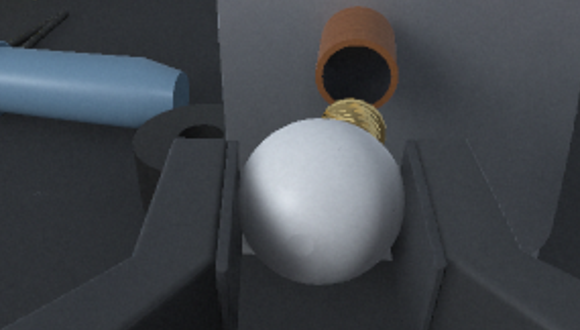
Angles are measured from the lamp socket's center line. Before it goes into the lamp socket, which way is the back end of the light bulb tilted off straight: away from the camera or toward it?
The back end is tilted 8° toward the camera.

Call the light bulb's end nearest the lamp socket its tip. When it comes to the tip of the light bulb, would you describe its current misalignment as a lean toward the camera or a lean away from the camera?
Away

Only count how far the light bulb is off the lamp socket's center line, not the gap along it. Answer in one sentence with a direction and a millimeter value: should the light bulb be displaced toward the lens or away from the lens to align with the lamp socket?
It should be displaced 5 mm toward the lens.

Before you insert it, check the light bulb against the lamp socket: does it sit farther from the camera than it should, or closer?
Farther

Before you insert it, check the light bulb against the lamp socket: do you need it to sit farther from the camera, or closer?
Closer

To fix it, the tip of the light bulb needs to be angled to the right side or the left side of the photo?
It needs to be angled to the left side.
